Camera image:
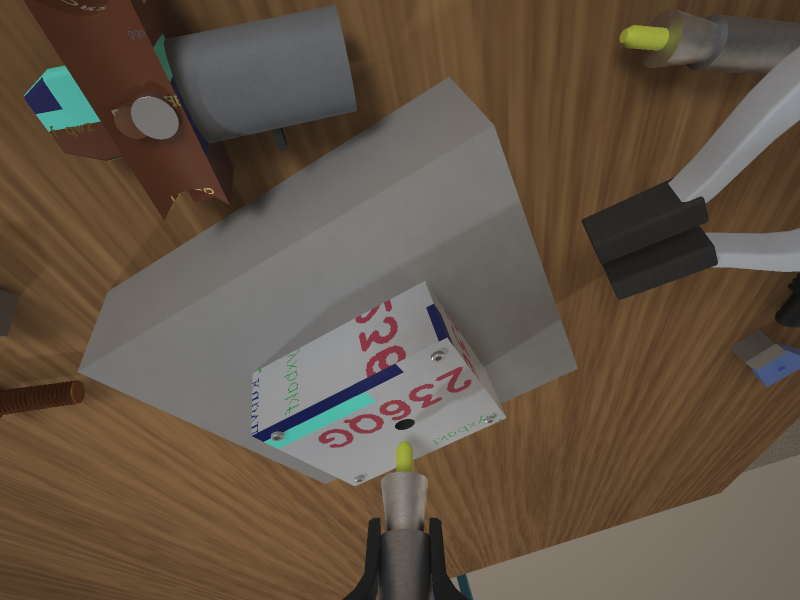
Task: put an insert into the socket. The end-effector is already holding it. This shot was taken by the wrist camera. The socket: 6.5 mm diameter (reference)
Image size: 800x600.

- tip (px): [404, 443]
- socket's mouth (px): [404, 424]
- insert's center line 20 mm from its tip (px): [404, 503]
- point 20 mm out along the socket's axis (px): [419, 481]
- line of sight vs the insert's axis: 63 degrees
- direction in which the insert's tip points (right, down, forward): [0.00, -0.70, 0.72]
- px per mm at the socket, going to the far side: 1.4
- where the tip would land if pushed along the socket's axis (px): [401, 430]
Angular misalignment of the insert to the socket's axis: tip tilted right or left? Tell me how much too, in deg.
13 degrees right
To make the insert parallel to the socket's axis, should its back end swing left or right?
right
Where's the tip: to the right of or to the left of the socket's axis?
left
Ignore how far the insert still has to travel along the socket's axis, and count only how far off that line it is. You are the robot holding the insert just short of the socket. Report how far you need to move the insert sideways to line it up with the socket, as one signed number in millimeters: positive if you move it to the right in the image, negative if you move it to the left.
+2 mm
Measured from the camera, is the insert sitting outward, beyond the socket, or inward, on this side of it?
Outward
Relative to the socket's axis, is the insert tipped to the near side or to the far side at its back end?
near side
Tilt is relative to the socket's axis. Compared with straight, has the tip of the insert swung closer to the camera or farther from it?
farther
